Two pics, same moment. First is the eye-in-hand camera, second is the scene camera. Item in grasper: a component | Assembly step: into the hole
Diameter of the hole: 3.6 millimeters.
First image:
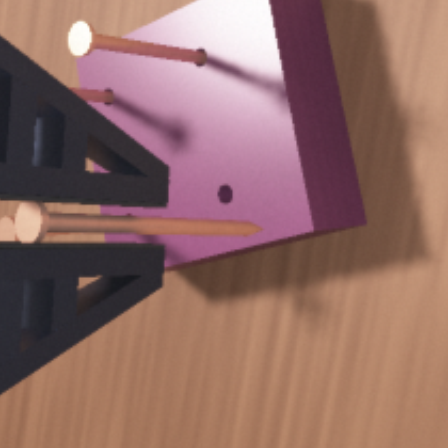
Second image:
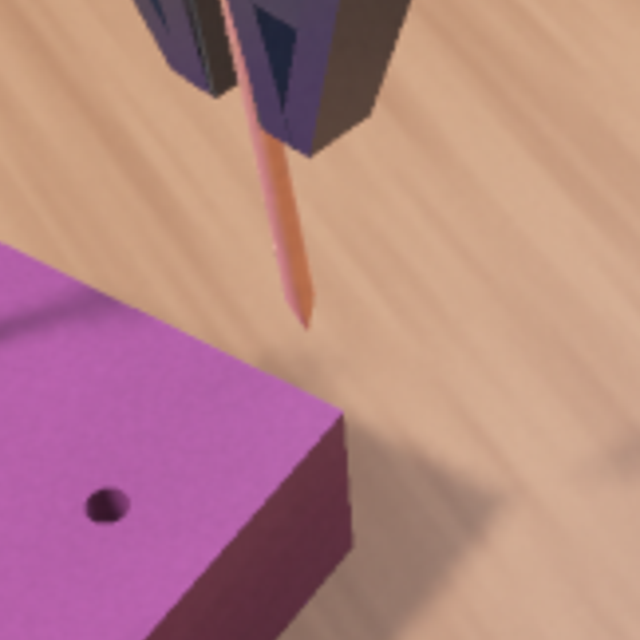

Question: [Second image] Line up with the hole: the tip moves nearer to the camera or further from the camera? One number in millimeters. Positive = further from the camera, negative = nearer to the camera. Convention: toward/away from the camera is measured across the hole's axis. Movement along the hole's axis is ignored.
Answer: -5.6

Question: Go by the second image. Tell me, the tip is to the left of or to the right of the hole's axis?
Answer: right

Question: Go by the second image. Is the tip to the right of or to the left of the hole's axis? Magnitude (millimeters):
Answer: 17.0 mm right

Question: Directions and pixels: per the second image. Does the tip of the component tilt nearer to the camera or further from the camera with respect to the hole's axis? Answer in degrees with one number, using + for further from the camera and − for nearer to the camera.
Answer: -2

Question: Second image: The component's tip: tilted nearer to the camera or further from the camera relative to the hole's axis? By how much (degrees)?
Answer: 2° nearer

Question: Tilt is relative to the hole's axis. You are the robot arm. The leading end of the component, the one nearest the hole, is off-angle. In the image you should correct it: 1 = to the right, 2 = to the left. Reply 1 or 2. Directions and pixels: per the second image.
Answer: 2

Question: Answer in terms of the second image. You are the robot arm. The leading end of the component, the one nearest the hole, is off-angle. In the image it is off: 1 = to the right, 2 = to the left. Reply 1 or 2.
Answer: 1
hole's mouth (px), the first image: (225, 194)
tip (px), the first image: (262, 228)
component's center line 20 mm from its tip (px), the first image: (166, 225)
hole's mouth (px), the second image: (107, 505)
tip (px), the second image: (307, 328)
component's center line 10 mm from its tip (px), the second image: (287, 235)
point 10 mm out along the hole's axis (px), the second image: (93, 419)
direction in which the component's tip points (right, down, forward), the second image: [0.12, 0.81, 0.57]
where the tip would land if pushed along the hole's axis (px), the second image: (314, 420)
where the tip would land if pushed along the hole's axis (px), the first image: (302, 224)

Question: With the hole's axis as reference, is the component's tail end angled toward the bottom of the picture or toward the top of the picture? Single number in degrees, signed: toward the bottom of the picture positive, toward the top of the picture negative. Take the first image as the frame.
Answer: -5
